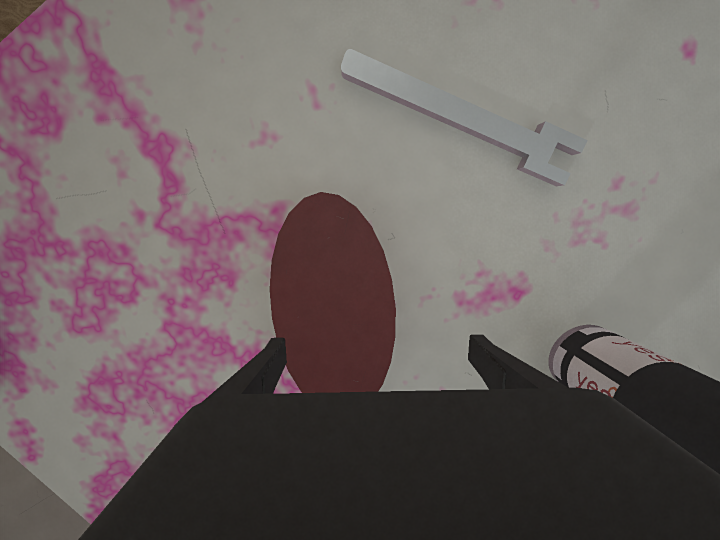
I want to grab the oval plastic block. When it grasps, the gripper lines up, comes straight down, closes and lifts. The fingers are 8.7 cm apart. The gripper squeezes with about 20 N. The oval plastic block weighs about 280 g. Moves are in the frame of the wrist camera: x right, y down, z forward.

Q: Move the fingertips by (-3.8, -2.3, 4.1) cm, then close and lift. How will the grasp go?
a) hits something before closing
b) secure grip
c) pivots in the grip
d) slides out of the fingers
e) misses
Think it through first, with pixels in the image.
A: Open fingertips: (243, 294) and (382, 292)
Their height above the table: 2.4 cm
Way in: a finger hits the oval plastic block at (387, 291).
Answer: a

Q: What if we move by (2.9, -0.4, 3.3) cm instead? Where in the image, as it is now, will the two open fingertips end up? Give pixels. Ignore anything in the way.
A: (350, 327) and (495, 325)

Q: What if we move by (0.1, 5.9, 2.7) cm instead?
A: (300, 438) and (450, 435)

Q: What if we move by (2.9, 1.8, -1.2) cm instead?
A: (346, 400) and (545, 396)

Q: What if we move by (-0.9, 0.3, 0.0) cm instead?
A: (266, 357) and (448, 354)

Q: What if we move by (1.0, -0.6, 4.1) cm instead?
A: (319, 322) and (458, 320)

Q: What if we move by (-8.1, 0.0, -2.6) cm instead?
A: (56, 370) and (285, 366)

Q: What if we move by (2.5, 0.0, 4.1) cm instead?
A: (343, 331) and (482, 328)

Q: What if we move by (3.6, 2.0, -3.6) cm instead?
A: (362, 440) and (612, 434)
